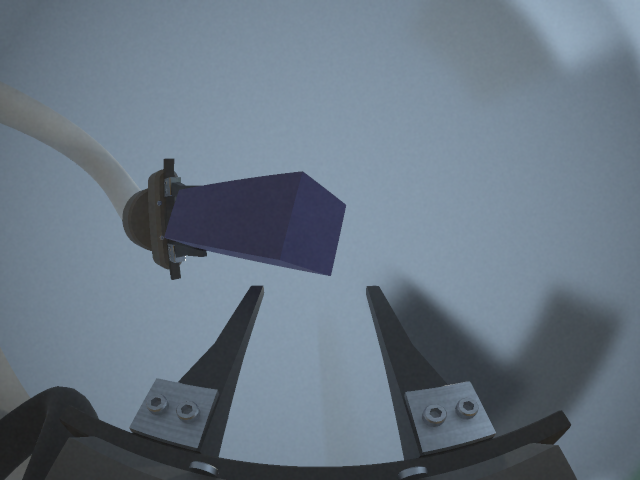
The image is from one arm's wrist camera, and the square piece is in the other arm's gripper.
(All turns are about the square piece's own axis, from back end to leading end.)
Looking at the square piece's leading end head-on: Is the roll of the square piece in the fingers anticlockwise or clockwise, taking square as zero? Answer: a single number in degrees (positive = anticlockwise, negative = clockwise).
-23
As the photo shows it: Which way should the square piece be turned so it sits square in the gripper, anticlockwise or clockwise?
anticlockwise
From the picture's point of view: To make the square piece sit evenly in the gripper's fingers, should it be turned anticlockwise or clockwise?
anticlockwise
